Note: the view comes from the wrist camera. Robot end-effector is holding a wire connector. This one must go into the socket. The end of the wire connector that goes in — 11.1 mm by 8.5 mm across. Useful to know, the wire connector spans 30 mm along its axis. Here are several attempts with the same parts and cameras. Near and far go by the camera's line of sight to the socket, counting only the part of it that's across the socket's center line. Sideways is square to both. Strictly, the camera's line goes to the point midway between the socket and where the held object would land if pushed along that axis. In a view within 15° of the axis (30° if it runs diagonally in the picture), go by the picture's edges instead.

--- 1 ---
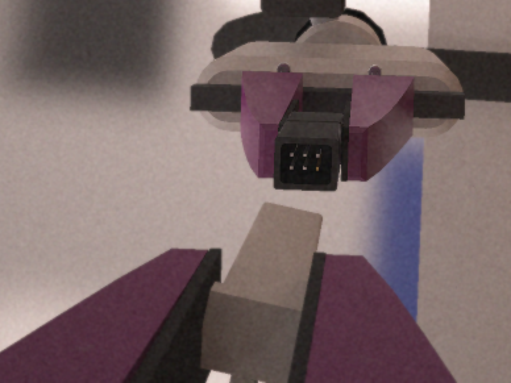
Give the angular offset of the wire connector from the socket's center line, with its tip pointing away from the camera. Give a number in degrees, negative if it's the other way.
3
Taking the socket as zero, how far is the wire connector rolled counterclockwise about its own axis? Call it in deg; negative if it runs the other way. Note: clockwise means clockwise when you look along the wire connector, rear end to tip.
-11

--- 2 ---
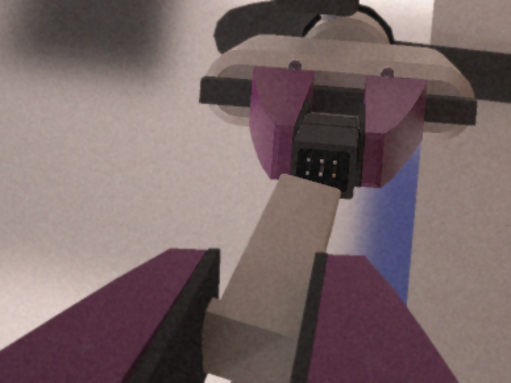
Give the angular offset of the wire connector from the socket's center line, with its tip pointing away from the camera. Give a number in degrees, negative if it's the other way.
-13
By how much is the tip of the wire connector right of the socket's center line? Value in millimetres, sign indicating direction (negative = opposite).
-1.5
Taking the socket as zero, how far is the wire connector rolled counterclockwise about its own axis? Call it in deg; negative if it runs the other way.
-9

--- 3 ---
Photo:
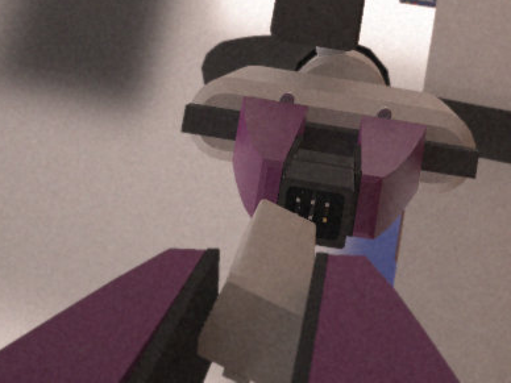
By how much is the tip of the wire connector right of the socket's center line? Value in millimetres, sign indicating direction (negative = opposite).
-5.0
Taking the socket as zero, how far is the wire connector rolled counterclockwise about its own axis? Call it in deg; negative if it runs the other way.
-18

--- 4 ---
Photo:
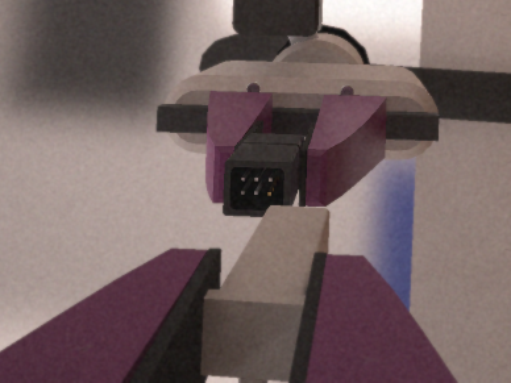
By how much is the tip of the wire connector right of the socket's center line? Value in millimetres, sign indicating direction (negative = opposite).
10.7
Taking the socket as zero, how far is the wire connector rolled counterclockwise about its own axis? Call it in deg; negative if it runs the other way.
0

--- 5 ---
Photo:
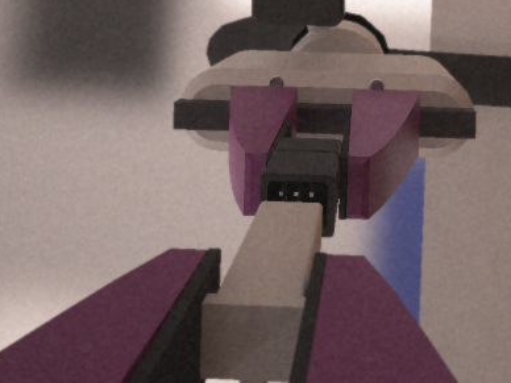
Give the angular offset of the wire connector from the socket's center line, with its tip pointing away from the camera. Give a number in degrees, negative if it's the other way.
0
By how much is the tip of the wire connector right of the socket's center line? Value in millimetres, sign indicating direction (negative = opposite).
0.0
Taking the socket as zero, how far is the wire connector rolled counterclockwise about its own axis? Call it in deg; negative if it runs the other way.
0

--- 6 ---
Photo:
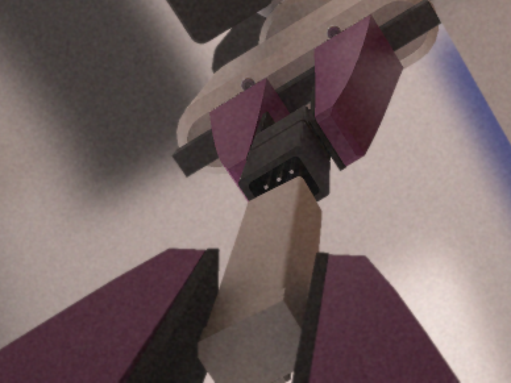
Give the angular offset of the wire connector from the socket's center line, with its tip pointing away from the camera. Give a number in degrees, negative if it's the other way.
-3
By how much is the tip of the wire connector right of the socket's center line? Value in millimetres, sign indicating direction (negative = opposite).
0.9
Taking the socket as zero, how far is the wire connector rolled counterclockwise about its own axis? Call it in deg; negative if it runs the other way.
-3

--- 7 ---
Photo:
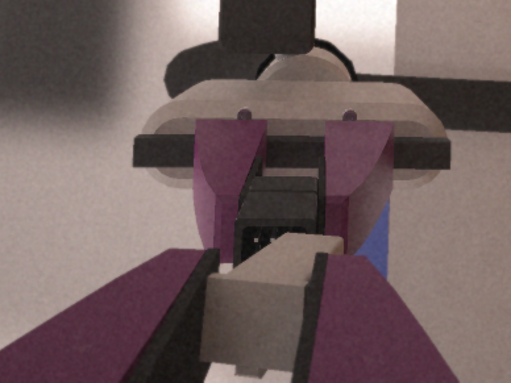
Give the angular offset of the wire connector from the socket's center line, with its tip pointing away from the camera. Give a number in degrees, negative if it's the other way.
11
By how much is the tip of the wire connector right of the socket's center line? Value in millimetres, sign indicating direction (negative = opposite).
7.0
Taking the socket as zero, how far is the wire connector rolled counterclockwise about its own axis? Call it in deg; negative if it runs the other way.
0

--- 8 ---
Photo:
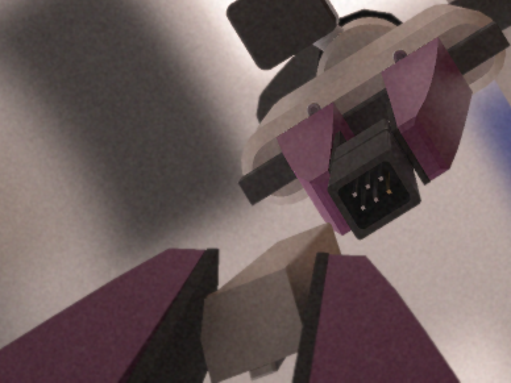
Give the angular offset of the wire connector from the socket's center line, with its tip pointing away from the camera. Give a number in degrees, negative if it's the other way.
13
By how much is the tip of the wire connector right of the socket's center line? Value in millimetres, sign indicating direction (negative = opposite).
-10.5
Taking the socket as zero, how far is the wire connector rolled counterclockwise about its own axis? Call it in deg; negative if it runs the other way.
-10
